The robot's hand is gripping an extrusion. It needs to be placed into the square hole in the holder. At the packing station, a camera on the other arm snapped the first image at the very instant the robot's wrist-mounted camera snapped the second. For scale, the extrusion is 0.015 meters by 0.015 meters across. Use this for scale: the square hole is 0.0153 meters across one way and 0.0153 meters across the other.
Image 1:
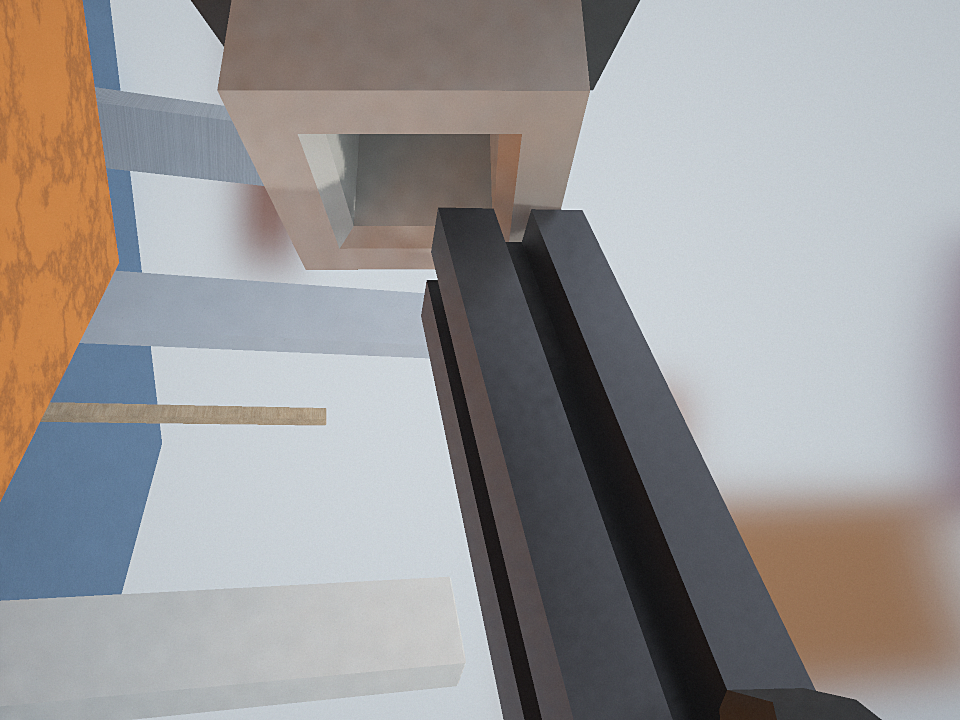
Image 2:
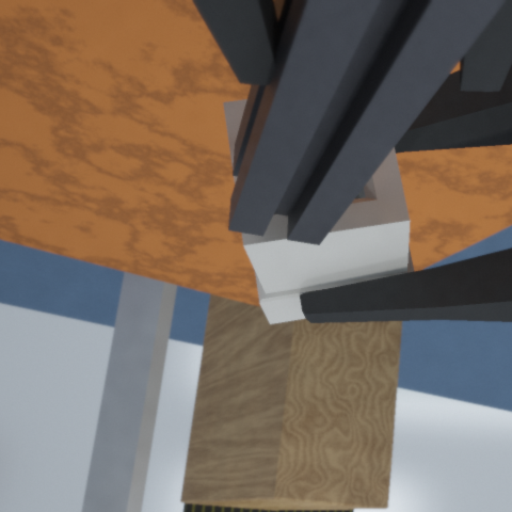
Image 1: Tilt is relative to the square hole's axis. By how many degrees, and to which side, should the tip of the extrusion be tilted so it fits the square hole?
10° to the right

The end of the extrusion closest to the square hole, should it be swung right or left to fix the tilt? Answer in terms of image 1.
It should be swung right.

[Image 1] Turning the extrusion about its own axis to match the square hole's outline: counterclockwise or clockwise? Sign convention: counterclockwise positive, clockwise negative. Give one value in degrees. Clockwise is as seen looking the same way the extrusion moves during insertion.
+11

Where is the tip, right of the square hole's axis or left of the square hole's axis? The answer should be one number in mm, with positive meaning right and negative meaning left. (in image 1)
+8

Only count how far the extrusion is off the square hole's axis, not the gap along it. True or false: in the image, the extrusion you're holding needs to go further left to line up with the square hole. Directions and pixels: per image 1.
True

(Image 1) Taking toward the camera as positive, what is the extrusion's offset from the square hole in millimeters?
-7 mm

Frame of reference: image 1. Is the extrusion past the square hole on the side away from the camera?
Yes

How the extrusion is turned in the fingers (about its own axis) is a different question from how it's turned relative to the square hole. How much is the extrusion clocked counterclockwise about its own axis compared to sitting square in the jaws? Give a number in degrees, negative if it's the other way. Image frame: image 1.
-1

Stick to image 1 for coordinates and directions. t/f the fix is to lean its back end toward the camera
false
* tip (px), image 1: [497, 265]
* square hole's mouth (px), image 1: [418, 199]
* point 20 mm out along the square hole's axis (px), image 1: [414, 393]
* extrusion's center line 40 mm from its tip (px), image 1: [626, 659]
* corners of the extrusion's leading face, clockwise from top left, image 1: [438, 207], [582, 210], [545, 312], [420, 315]
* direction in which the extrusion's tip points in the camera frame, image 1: [-0.21, -0.77, 0.61]
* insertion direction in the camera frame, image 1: [-0.02, -0.94, 0.35]
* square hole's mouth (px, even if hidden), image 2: [315, 160]
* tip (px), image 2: [277, 195]
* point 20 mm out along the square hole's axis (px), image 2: [300, 82]
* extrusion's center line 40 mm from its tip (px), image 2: [341, 63]
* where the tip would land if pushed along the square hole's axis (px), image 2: [281, 206]
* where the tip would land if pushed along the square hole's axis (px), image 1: [496, 237]
